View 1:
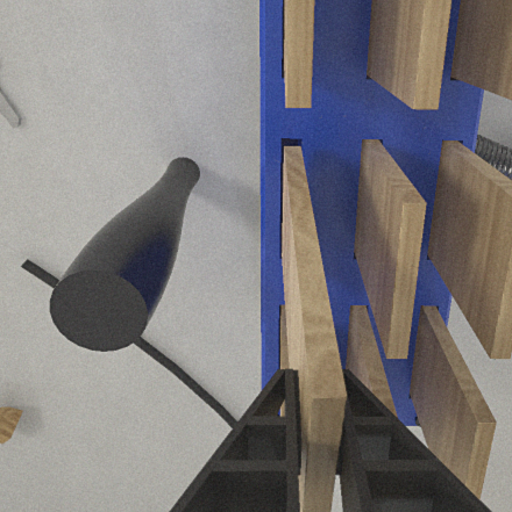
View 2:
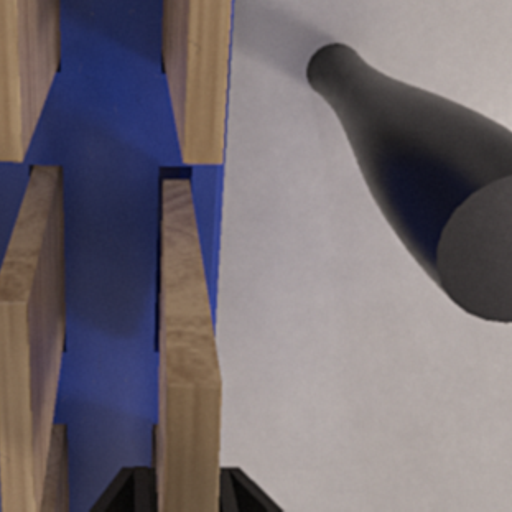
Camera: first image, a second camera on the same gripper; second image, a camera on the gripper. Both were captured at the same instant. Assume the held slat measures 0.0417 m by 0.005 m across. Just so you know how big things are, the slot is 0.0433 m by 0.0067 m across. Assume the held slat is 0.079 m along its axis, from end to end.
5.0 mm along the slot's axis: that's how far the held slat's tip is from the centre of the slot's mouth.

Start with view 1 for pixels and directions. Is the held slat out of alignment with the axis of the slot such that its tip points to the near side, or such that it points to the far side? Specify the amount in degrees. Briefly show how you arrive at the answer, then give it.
Tip at [290, 204]
50 mm back along its center line: [304, 332]
If it were straight, that would be at [295, 301]
The difference has a component of 33.0 px to the far side
At about 3.87 px/mm, that's 33.0 / 3.87 = 8.5 mm
Its rear end leans asin(8.5 / 50) = 10° that way, so its tip points to the near side
Final answer: near side, 10 degrees
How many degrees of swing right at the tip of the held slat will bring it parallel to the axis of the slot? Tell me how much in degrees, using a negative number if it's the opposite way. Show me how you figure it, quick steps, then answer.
Tip at [290, 204]
50 mm back along its center line: [304, 332]
If it were straight, that would be at [295, 301]
The difference has a component of 8.1 px right
At about 4.64 px/mm, that's 8.1 / 4.64 = 1.7 mm
Its rear end leans asin(1.7 / 50) = 2° that way, so its tip points left
Final answer: 2
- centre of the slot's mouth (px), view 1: [290, 201]
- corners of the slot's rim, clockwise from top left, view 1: [280, 138], [302, 138], [299, 259], [279, 258]
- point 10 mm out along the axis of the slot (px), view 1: [291, 214]
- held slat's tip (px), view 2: [173, 281]
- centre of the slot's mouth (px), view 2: [172, 263]
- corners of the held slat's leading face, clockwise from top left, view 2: [163, 179], [189, 180], [183, 378], [159, 378]
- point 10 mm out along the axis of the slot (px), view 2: [175, 289]
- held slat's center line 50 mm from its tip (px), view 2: [180, 420]
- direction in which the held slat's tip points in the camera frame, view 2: [0.03, -0.15, 0.99]
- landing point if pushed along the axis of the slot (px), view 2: [172, 268]
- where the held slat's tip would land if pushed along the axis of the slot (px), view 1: [290, 198]
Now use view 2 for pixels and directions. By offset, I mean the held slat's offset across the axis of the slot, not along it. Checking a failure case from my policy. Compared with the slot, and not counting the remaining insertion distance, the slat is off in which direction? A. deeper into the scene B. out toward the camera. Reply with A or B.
A
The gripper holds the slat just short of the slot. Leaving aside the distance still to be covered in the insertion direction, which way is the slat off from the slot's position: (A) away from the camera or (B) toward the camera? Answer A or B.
A
